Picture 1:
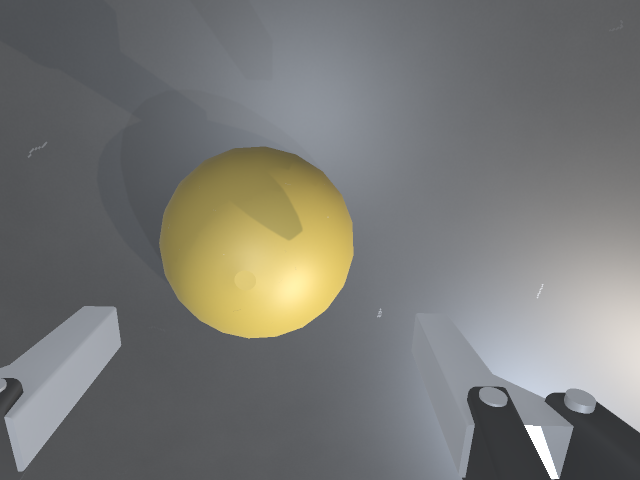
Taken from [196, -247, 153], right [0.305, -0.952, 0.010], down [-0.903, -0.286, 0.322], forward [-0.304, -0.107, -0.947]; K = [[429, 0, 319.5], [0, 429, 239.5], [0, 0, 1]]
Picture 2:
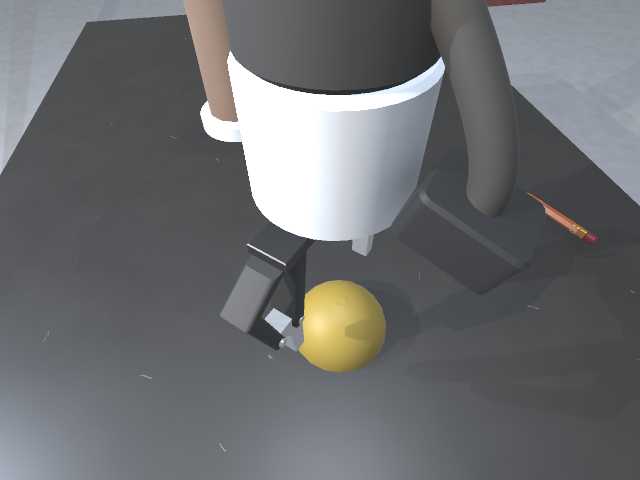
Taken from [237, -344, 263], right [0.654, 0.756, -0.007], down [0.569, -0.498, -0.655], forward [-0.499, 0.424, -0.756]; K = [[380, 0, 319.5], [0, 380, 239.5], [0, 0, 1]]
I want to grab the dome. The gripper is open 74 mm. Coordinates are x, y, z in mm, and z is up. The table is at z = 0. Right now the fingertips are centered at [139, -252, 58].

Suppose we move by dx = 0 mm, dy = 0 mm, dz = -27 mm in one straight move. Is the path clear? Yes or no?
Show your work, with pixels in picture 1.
Path of the gripper's tip: [267, 330] to [276, 285]
Height above the table: 58 mm to 31 mm
Nothing is in the way.
Answer: Yes

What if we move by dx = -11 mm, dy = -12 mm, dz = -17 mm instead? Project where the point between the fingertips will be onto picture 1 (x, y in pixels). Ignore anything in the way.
[302, 339]

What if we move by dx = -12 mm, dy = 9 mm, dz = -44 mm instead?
[247, 288]

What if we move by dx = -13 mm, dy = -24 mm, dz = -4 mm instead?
[339, 384]
